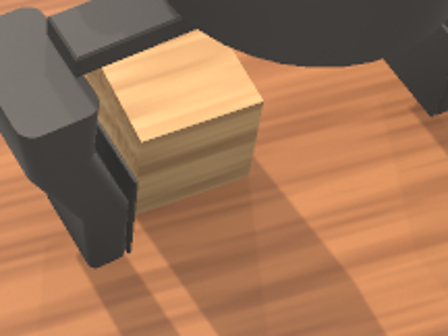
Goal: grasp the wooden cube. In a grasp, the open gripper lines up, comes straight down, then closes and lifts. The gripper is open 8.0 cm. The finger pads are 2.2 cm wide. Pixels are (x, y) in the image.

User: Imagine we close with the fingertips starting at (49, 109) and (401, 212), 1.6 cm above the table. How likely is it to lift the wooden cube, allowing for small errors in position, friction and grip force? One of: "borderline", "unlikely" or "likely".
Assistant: borderline
